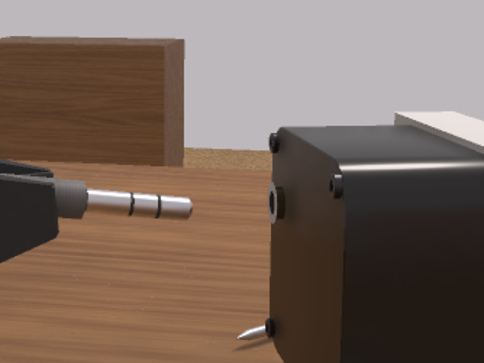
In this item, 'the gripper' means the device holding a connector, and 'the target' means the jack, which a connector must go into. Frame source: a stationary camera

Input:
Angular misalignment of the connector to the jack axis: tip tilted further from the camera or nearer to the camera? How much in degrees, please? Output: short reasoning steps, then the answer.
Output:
If it were straight, the connector would be seen about 82° from end-on
It's seen about 72° from end-on
Its rear end leans 82 - 72 = 10° nearer to the camera, so its tip points further from the camera
Answer: further, 10°

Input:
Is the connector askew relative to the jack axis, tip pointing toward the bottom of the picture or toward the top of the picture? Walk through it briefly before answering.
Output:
Tip at [189, 209]
30 mm back along its center line: [81, 200]
If it were straight, that would be at [79, 212]
The difference has a component of 11.7 px toward the top of the picture
At about 3.76 px/mm, that's 11.7 / 3.76 = 3.1 mm
Its rear end leans asin(3.1 / 30) = 6° that way, so its tip points toward the bottom of the picture
Answer: down

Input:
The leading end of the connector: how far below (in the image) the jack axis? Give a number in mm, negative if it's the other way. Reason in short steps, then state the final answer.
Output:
Tip at [189, 209], jack at [272, 202]
Gap along the axis ≈ 23.9 mm
Pushed straight in, it lands at [276, 207]
Its miss has a component of 4.8 px toward the bottom of the picture
Scale that way ≈ 3.63 px/mm
Offset = 4.8 / 3.63 = 1.3 mm
Answer: +1.3

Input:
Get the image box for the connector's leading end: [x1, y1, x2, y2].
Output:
[187, 201, 192, 217]

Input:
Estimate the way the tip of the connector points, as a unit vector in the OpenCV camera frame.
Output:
[0.96, 0.10, 0.26]

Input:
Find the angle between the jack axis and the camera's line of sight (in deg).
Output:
77°

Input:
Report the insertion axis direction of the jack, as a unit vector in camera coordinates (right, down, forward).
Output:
[0.99, -0.02, 0.11]

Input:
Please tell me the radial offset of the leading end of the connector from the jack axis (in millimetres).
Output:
4.9 mm

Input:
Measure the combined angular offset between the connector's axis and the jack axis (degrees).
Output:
11°
